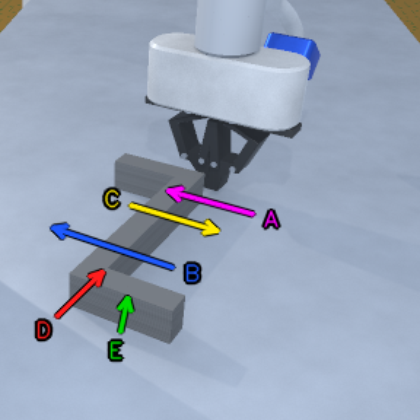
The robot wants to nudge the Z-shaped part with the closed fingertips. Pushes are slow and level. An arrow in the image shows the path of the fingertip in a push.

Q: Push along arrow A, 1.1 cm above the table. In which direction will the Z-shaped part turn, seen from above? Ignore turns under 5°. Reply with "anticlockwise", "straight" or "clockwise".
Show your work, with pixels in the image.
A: The push goes from (252, 214) to (169, 191).
In the image, it goes mostly left.
The center of mass is at (143, 232).
The push's line passes above the center of mass.
Pushing left, above the center of mass, turns it counterclockwise.
Answer: anticlockwise
